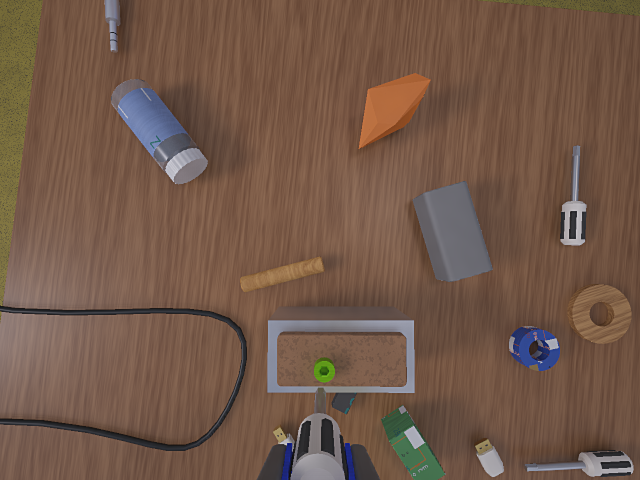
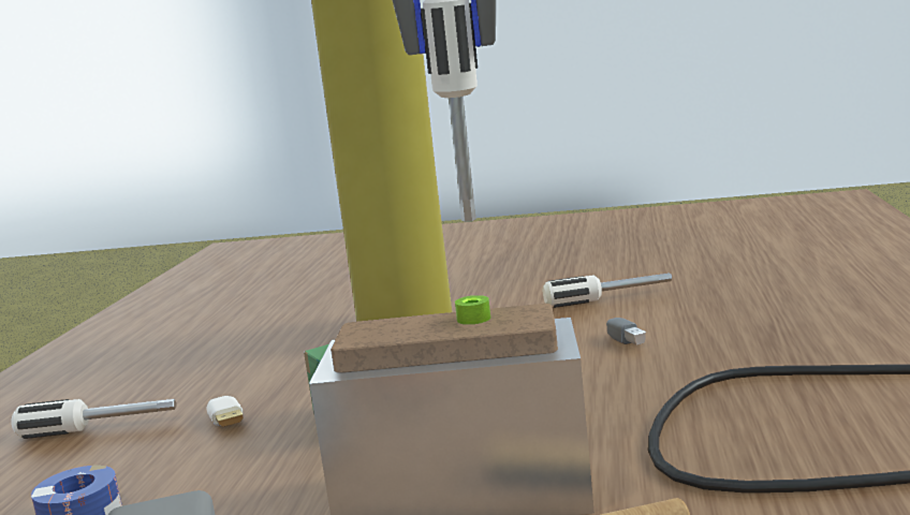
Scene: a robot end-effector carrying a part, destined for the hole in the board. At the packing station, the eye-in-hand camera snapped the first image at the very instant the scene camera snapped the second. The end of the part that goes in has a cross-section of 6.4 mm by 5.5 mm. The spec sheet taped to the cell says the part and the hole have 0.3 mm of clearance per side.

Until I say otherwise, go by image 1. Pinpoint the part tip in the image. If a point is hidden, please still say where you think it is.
(320,392)
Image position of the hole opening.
(324,371)
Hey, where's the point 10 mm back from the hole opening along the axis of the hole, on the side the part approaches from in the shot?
(324,376)
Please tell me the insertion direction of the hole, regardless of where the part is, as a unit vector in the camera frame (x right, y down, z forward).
[0.01, 0.03, 1.00]
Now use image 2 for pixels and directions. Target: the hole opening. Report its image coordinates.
(471,300)
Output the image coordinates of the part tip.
(468,220)
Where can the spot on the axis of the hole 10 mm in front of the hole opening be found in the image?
(469,278)
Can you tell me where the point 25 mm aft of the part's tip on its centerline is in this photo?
(462,163)
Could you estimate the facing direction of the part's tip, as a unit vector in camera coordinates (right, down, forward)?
[0.11, 0.95, 0.31]
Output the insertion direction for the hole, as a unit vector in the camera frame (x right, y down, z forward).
[0.11, 0.96, 0.24]
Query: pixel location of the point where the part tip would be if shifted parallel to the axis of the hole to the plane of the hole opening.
(477,299)
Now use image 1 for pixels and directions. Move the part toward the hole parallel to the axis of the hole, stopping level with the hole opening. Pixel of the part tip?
(320,371)
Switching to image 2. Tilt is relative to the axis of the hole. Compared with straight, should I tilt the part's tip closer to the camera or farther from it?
Closer to the camera.
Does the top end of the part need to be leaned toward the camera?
No
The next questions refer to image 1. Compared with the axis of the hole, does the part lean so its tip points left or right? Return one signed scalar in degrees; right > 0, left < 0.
1
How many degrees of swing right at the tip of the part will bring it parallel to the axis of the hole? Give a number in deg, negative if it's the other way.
-1
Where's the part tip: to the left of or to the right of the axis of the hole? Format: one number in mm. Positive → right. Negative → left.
-2.7
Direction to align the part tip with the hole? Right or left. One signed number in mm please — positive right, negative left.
2.7
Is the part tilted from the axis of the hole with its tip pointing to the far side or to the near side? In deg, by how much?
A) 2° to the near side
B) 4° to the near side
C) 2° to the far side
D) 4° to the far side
D
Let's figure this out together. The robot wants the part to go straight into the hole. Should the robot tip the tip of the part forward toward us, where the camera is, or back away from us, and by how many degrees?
Forward toward us, 4 degrees.
